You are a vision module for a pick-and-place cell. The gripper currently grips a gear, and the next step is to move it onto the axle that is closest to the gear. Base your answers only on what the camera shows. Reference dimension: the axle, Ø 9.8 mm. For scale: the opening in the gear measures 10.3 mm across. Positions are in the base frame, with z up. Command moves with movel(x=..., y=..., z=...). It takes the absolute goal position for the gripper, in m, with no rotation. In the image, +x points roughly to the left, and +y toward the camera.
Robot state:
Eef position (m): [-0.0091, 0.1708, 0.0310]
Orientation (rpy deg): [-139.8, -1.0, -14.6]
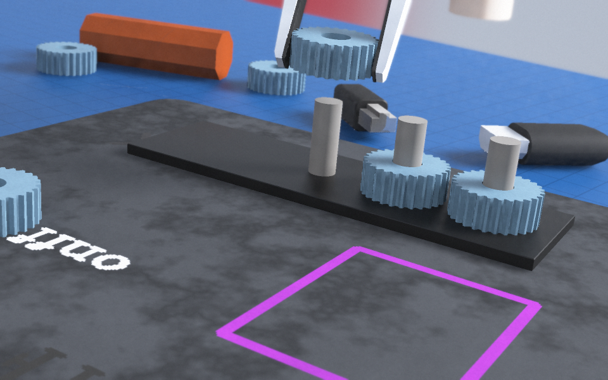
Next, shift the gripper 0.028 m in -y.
movel(x=-0.0091, y=0.1428, z=0.0310)
